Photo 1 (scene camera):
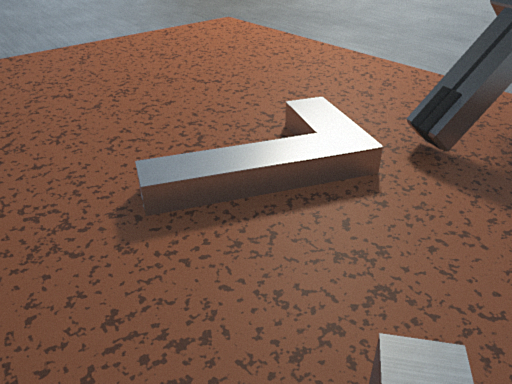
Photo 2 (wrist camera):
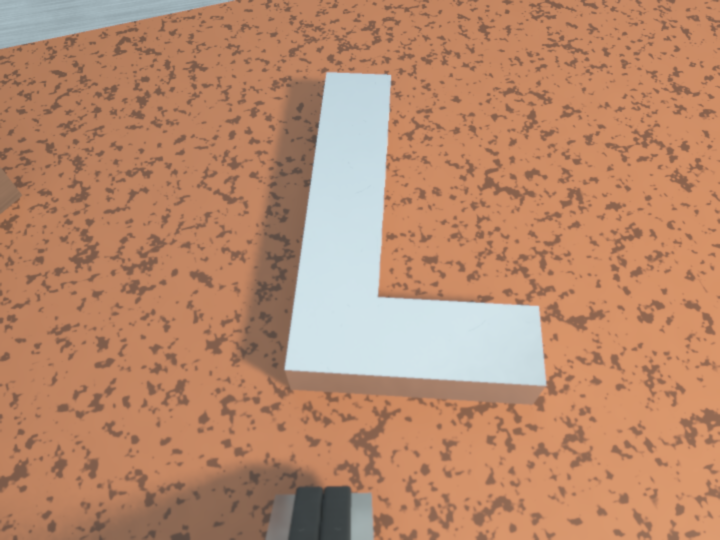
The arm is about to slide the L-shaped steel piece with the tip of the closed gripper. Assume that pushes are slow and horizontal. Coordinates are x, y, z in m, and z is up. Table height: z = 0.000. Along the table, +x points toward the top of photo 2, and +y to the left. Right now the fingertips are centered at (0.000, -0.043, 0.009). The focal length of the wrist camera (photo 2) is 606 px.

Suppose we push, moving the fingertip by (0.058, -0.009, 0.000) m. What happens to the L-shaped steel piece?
It slides along with almost no turn.

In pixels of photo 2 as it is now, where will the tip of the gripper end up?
(361, 317)

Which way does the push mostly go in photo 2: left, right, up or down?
up

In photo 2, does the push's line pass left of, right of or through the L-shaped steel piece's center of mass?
Through it

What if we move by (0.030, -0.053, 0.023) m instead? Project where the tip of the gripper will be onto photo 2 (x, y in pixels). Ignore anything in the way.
(536, 375)

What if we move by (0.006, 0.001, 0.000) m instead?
(322, 496)

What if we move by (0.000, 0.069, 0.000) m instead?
(58, 520)

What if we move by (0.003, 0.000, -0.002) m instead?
(325, 509)
